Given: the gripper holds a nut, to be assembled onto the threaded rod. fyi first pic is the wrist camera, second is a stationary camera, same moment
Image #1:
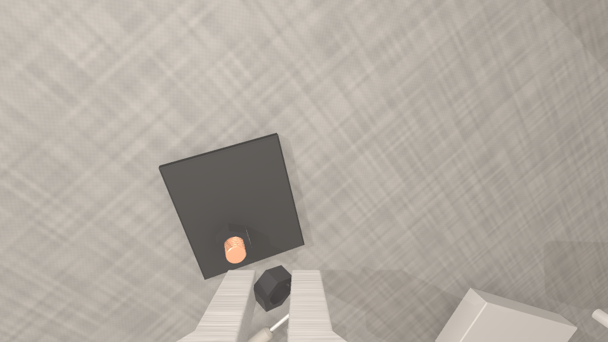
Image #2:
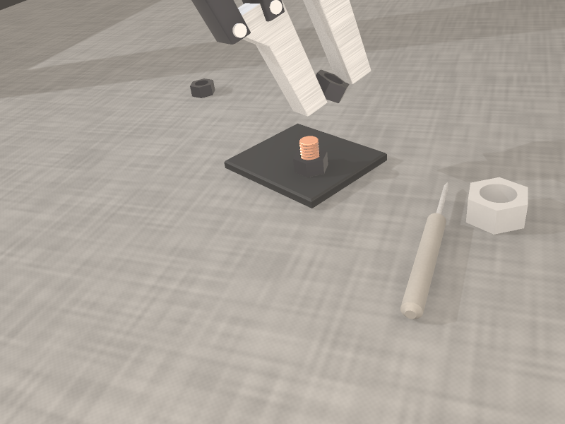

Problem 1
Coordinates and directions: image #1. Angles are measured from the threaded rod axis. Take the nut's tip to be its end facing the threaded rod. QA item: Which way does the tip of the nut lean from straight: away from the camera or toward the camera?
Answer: The tip leans 18° toward the camera.

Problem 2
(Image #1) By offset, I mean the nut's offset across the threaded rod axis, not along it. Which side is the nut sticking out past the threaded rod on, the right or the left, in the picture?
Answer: right

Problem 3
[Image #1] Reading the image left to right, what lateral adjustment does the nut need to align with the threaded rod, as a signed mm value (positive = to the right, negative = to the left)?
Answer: -9 mm

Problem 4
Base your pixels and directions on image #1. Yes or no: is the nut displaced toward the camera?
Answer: No

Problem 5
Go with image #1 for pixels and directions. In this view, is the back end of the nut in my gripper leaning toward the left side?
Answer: No
